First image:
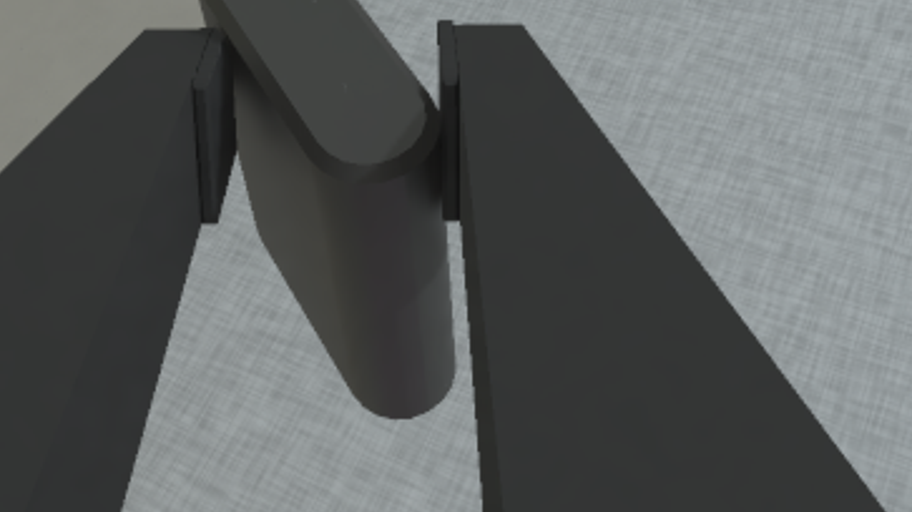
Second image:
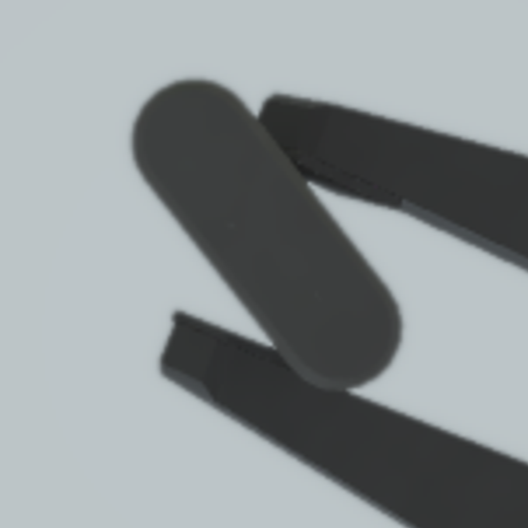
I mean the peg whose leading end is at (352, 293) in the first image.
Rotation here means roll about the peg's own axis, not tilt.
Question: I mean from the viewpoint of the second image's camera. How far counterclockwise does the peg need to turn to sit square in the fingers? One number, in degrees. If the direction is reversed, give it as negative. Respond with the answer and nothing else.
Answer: 30
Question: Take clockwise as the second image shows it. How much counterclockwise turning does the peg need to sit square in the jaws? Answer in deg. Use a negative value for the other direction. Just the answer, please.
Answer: 30
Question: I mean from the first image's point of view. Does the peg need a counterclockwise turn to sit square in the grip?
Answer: no
